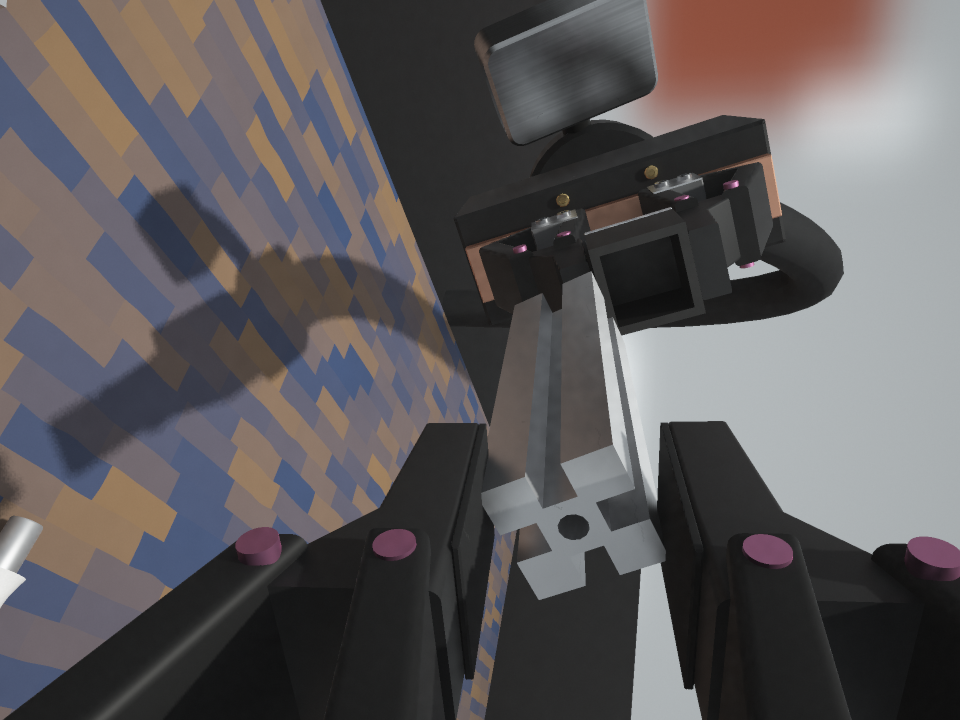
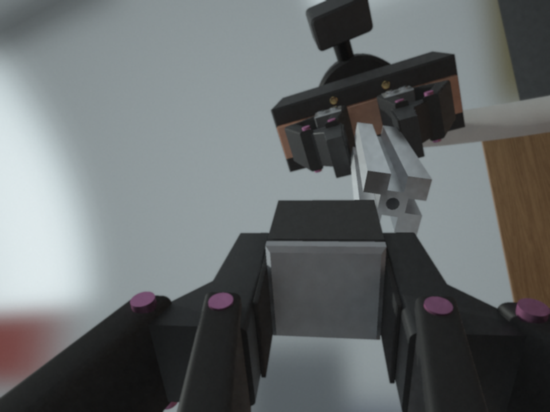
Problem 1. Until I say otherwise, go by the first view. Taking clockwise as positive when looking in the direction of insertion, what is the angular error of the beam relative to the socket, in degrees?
-8.9°

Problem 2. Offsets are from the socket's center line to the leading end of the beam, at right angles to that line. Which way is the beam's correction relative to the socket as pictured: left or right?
Right

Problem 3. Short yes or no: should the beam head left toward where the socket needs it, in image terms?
No

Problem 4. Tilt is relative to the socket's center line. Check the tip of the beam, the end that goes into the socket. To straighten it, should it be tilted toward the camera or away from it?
Away from it

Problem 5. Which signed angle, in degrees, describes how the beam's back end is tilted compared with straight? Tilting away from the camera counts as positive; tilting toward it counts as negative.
+2.2°

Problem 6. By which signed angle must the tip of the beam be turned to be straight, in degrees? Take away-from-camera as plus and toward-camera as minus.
+2.2°

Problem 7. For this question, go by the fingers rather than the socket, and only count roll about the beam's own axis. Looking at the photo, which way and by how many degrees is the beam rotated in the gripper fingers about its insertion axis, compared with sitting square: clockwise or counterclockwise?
counterclockwise, 23.3°
